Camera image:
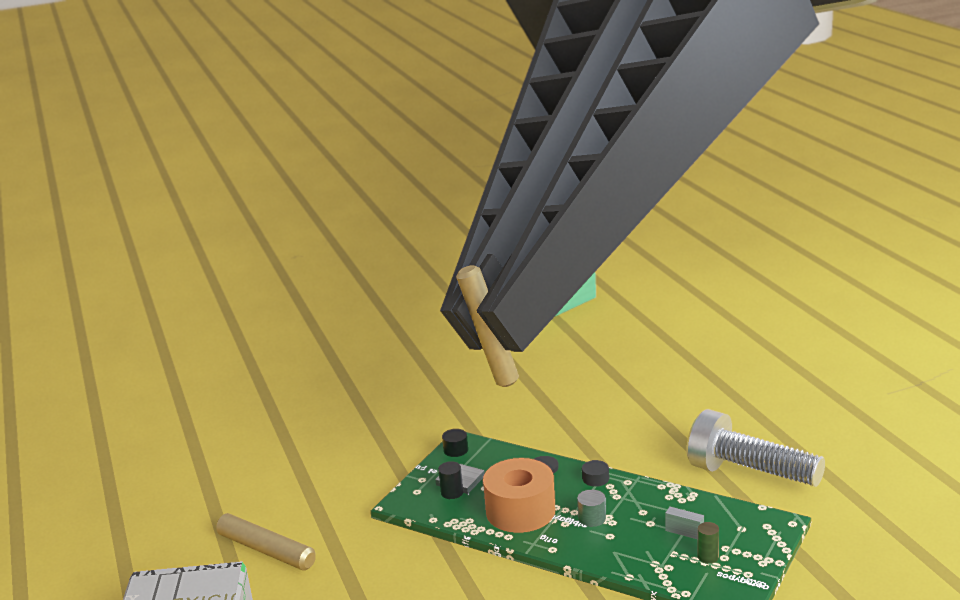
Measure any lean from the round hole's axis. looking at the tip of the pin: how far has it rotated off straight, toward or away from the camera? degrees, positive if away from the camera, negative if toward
-4°

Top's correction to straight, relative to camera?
4° toward the camera.

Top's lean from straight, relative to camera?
4° away from the camera.

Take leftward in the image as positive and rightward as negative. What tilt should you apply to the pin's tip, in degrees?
14°

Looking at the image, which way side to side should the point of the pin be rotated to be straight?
Left

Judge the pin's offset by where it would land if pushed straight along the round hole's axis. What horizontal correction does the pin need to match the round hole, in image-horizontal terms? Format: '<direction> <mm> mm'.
right 1 mm
